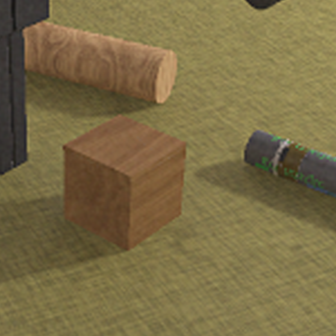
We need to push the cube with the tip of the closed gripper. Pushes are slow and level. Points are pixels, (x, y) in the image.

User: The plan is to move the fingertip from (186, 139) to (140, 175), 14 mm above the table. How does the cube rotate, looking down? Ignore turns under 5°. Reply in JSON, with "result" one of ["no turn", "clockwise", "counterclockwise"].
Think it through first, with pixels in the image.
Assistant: In the image, it goes mostly left.
The center of mass is at (123, 180). Projected to the push's height, it's at (123, 187).
The push's line passes through the center of mass.
Pushing left, through the center of mass, slides it with almost no turn.
Answer: {"result": "no turn"}
